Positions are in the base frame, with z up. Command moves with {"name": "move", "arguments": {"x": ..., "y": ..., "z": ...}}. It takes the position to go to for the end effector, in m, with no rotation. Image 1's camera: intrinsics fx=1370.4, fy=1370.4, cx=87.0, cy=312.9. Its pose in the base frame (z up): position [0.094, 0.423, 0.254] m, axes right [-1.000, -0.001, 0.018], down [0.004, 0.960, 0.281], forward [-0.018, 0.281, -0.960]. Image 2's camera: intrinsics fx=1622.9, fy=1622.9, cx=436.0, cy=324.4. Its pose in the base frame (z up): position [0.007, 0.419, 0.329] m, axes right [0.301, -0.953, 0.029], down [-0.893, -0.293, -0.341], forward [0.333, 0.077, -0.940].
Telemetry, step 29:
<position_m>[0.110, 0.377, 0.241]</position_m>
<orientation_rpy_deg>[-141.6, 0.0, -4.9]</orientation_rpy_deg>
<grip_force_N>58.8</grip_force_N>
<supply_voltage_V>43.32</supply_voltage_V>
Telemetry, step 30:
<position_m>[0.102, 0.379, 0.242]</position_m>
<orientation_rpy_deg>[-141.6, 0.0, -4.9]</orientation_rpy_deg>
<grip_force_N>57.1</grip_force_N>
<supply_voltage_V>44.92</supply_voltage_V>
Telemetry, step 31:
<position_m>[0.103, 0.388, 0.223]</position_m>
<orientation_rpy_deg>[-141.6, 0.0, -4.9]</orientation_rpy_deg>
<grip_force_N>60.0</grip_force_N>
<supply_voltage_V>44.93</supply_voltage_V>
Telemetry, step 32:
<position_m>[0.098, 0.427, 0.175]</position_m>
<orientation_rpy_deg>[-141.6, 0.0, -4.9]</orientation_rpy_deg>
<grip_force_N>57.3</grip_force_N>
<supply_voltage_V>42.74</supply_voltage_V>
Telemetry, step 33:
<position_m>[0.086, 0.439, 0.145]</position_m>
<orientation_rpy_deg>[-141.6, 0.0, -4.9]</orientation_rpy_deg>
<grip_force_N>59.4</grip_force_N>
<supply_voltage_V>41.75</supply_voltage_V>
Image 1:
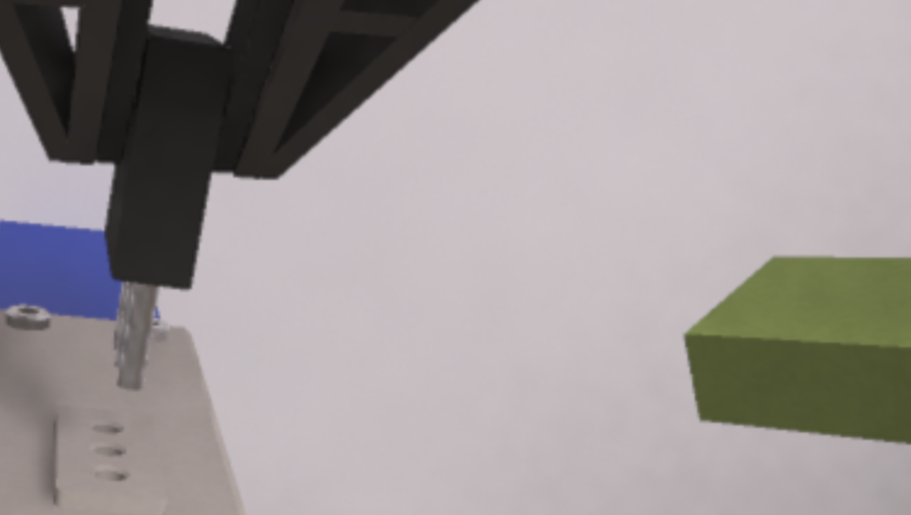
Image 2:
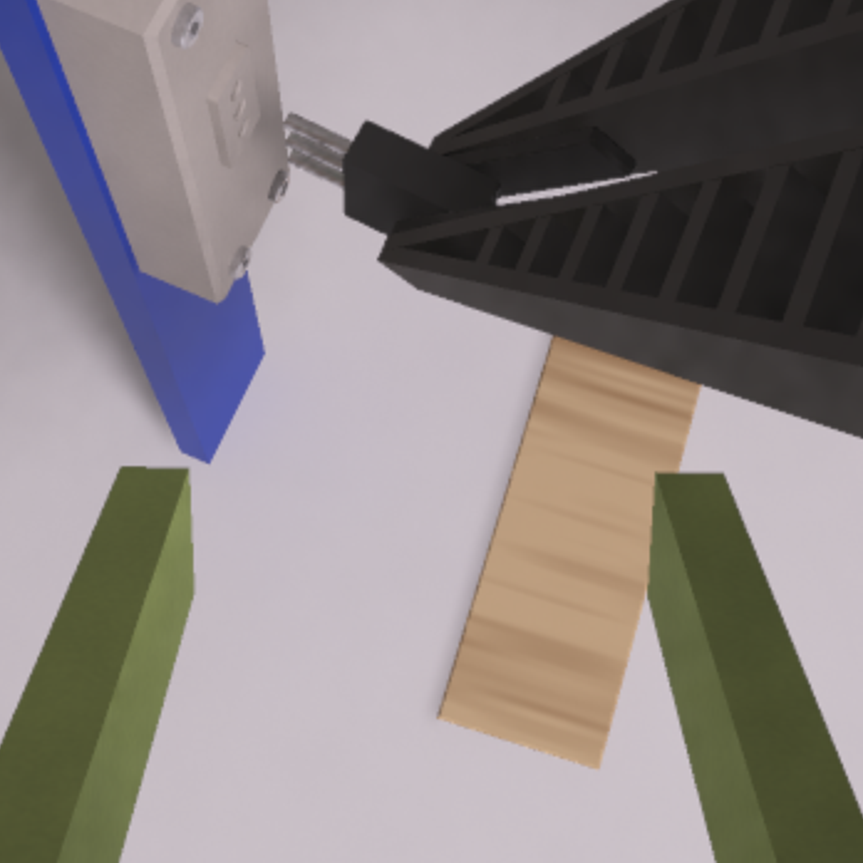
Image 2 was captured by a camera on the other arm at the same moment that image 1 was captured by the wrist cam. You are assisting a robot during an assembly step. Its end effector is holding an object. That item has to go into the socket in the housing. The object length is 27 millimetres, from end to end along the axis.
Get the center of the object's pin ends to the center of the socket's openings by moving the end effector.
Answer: {"name": "move", "arguments": {"x": 0.087, "y": 0.446, "z": 0.146}}

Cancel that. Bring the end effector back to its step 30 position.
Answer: {"name": "move", "arguments": {"x": 0.102, "y": 0.379, "z": 0.242}}

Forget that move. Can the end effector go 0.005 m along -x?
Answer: {"name": "move", "arguments": {"x": 0.081, "y": 0.439, "z": 0.145}}
